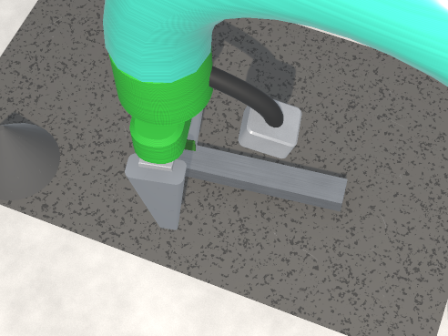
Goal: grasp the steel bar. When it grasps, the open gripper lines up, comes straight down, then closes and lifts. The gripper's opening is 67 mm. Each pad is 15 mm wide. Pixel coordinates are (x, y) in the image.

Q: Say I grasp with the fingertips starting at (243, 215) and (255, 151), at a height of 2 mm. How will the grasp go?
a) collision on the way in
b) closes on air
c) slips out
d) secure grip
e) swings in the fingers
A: d
